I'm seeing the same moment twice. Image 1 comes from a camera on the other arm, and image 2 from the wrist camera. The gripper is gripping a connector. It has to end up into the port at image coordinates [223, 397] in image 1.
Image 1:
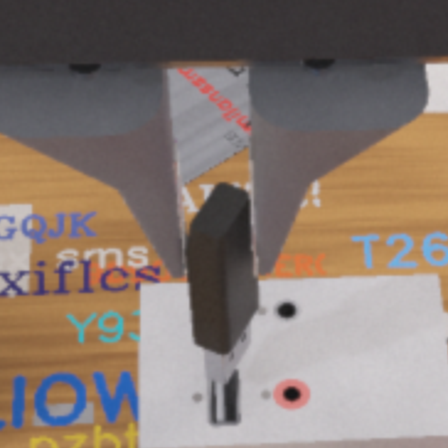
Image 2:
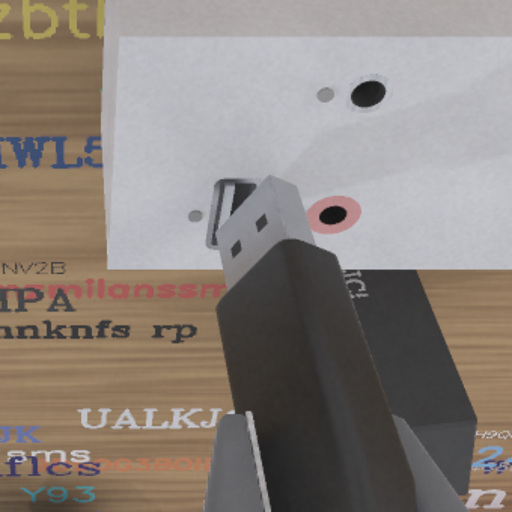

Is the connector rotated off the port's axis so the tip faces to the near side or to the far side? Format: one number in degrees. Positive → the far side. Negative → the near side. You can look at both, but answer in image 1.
-0.7
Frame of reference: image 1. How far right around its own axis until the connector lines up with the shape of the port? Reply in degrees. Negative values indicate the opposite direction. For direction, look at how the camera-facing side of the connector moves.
28.0
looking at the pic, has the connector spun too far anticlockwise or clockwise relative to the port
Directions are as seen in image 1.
clockwise
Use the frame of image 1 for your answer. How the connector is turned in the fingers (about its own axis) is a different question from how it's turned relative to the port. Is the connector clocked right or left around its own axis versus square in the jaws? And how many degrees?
left, 28.0 degrees
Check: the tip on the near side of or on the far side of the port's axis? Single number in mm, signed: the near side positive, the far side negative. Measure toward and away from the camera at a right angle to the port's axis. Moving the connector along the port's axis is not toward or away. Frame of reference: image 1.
-5.9
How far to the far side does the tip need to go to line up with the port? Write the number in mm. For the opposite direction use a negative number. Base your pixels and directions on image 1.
-5.9
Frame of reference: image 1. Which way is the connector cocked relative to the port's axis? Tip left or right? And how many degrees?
left, 0.7 degrees
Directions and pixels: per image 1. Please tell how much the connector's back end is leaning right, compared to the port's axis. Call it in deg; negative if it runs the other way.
0.7
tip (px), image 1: x=228, y=359
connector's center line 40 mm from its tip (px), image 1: x=221, y=228
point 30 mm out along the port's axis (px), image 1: x=215, y=307
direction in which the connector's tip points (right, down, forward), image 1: [-0.07, 0.54, 0.84]
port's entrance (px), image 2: x=233, y=215
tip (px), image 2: x=255, y=209
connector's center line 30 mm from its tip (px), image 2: x=310, y=420
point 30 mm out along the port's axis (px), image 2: x=274, y=413
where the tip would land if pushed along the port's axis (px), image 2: x=249, y=184
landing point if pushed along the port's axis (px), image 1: x=229, y=372
